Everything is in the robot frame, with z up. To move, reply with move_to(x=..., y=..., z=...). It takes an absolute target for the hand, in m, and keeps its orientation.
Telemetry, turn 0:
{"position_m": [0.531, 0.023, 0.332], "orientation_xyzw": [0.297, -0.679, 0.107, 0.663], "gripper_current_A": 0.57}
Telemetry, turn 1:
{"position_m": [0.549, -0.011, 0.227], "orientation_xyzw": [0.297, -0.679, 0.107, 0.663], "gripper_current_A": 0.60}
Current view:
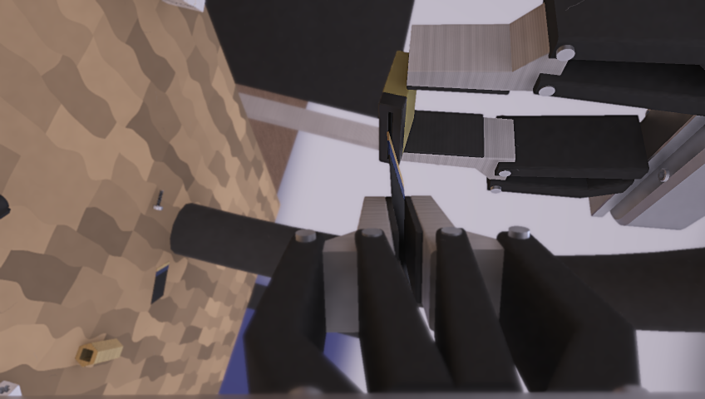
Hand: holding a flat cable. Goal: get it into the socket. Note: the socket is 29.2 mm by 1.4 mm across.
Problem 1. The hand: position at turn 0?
[0.531, 0.023, 0.332]
